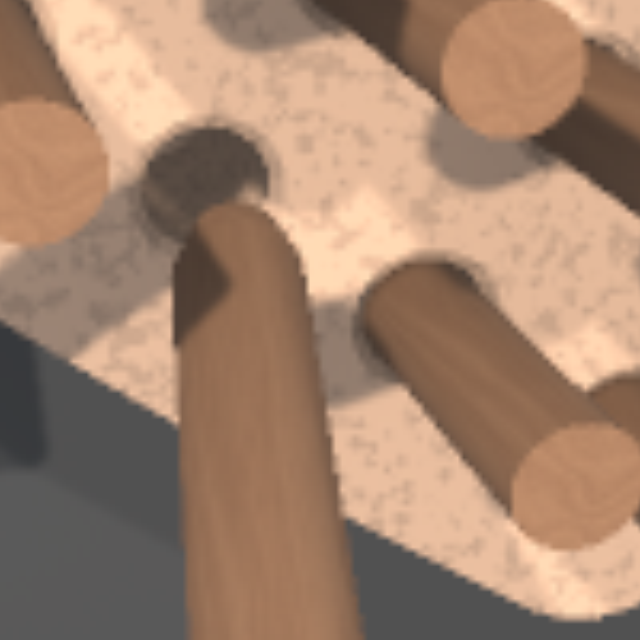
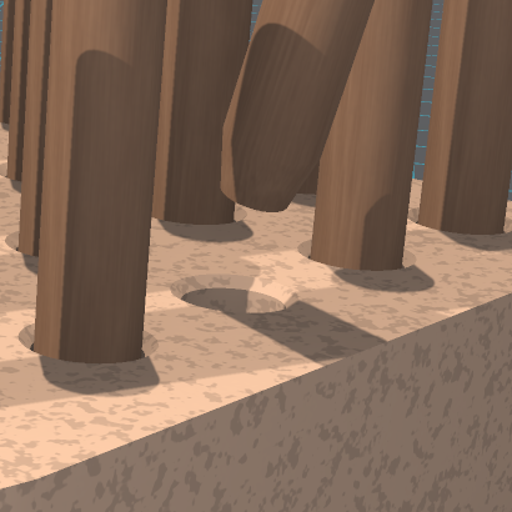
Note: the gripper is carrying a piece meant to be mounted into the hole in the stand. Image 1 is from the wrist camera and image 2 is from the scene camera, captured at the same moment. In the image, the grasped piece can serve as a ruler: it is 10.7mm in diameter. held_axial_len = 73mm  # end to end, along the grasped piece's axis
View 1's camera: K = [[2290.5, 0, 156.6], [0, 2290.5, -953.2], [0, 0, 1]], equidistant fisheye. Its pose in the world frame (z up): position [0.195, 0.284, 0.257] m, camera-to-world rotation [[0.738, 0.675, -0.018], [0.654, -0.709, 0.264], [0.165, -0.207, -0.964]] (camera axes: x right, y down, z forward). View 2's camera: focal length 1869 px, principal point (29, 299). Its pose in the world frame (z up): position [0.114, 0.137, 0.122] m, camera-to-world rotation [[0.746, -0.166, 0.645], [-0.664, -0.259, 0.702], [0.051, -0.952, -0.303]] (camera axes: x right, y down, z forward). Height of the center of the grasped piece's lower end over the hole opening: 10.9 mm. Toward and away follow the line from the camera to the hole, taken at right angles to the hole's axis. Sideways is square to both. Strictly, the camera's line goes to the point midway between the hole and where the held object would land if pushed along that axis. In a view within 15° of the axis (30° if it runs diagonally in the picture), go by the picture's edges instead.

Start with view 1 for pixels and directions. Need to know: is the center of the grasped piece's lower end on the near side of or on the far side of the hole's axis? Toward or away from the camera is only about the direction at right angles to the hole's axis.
Far side

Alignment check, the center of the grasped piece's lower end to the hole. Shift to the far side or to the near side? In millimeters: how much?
Near side, 1.1 mm

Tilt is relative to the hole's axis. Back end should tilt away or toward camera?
toward

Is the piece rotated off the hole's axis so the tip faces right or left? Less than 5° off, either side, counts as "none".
Right

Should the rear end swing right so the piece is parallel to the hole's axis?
Yes
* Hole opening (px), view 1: (208, 190)
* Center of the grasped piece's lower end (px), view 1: (234, 239)
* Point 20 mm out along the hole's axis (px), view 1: (255, 258)
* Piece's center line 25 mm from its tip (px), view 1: (251, 400)
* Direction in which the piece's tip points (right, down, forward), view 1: [-0.02, 0.00, 1.00]
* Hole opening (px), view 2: (234, 292)
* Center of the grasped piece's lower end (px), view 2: (254, 195)
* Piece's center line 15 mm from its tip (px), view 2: (296, 66)
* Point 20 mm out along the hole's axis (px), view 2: (250, 111)
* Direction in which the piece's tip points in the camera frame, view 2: [-0.24, 0.86, 0.45]
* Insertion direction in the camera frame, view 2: [-0.05, 0.95, 0.30]
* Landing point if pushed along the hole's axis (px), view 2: (245, 293)
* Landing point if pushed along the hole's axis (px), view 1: (209, 203)

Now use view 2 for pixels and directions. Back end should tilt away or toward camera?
away
